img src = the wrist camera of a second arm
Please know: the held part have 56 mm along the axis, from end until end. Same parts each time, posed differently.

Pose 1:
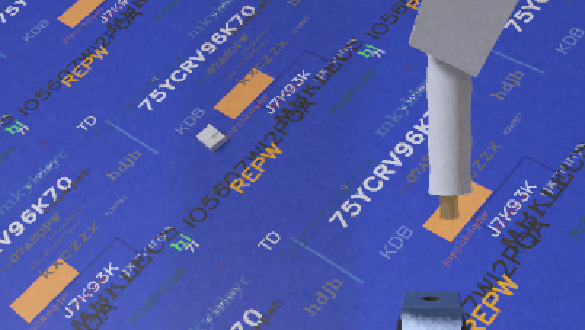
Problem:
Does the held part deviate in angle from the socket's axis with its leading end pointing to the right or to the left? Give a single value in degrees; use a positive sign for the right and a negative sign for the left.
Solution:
0.9
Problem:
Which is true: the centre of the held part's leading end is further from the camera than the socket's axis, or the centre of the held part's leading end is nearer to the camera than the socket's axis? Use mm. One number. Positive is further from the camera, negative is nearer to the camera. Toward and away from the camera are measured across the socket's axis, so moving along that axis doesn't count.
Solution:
-1.4

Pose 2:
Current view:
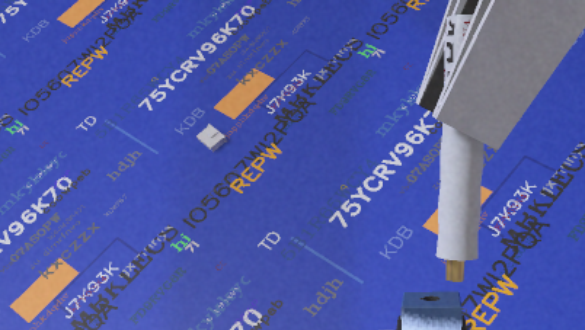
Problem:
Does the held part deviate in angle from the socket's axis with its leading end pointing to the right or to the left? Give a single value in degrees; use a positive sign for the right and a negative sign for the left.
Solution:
-2.3
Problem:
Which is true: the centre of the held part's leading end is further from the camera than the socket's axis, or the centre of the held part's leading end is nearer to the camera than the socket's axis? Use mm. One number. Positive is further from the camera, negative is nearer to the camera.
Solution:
-2.7

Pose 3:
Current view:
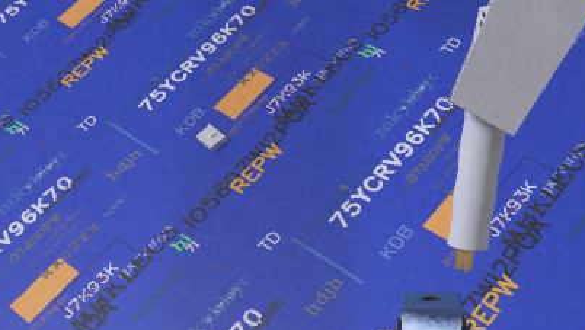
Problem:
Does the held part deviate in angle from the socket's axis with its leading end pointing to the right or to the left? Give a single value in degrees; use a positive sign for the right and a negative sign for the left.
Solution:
-7.0
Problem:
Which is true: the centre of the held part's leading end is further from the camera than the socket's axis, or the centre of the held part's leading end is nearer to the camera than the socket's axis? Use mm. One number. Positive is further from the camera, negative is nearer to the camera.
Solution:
0.9

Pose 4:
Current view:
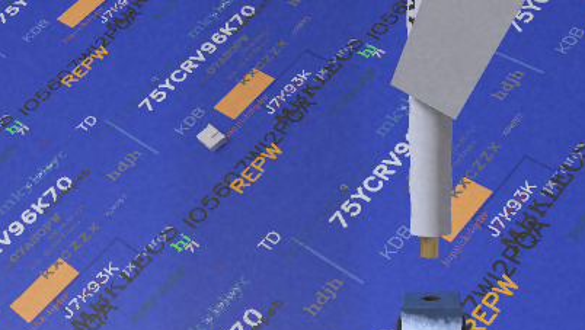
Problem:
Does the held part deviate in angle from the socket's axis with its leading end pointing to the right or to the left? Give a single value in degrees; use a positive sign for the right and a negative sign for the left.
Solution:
0.0
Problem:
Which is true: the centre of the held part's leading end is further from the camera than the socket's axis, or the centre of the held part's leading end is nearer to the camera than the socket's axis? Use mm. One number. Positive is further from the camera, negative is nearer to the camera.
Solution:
0.0

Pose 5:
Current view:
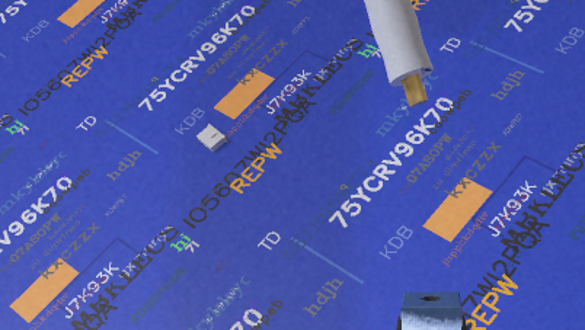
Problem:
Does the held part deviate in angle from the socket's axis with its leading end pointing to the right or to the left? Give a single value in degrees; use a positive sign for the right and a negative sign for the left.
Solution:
18.3
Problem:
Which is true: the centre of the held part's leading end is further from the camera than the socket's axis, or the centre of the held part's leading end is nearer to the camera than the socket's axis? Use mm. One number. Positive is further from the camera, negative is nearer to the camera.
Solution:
-2.3

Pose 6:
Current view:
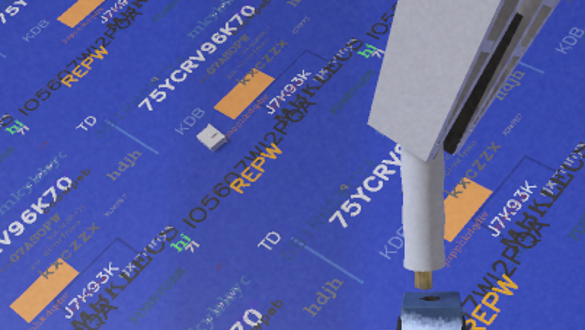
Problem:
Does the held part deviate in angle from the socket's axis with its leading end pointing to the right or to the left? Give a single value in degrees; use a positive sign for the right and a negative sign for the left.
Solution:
0.8
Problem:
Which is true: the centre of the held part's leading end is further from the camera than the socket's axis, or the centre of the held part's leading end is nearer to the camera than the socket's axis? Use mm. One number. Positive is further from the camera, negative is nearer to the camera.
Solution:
0.0

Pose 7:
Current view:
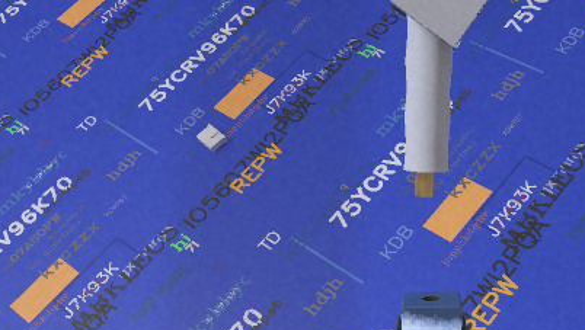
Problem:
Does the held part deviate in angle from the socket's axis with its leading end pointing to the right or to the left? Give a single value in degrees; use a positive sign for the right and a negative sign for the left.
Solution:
-2.0
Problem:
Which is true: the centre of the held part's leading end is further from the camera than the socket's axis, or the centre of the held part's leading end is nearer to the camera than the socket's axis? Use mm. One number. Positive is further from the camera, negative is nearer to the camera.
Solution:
-2.4

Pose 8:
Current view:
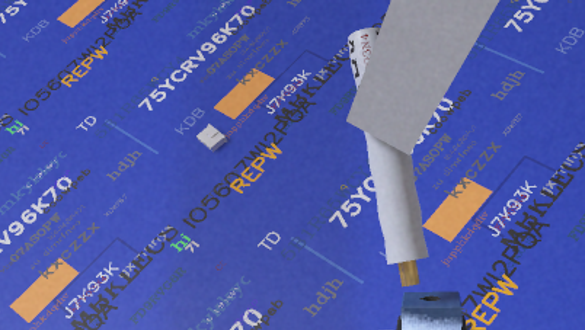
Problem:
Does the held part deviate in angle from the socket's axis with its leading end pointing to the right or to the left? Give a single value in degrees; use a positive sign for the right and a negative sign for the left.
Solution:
9.4
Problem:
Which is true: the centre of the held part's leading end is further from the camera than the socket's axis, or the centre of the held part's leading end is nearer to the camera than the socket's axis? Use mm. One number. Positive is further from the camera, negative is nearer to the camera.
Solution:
-4.6
